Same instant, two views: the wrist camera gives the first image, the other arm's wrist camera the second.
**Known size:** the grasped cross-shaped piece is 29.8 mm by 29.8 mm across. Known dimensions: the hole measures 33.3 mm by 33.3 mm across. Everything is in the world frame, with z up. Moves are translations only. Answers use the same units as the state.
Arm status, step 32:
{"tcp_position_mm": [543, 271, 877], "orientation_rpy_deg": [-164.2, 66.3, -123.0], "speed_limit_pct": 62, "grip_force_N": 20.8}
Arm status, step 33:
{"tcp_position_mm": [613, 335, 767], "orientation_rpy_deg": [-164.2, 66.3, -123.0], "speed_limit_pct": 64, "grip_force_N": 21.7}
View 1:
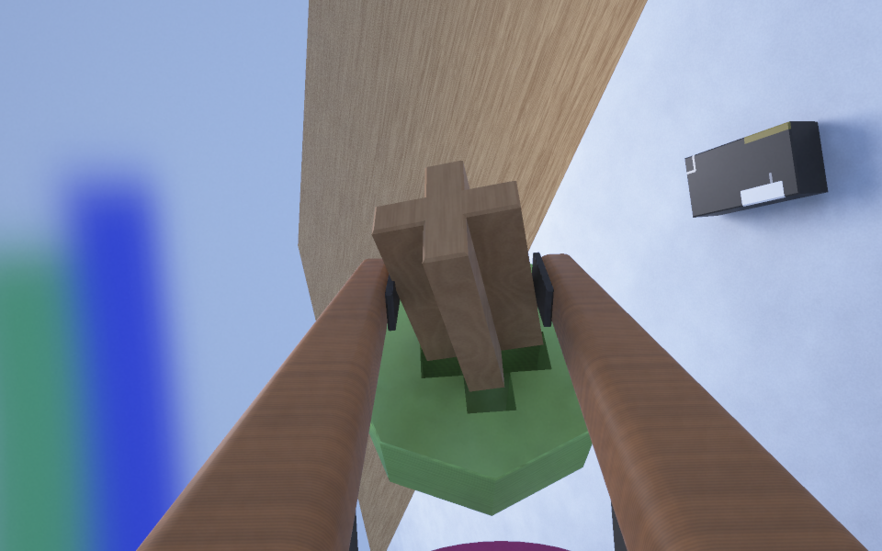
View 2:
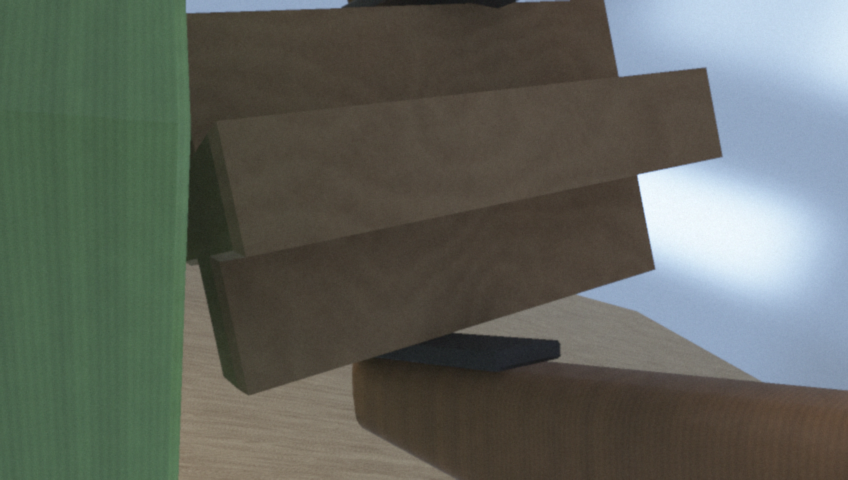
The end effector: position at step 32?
[543, 271, 877]

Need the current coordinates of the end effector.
[613, 335, 767]

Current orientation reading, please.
[-164.2, 66.3, -123.0]

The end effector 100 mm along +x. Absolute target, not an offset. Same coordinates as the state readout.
[713, 335, 767]
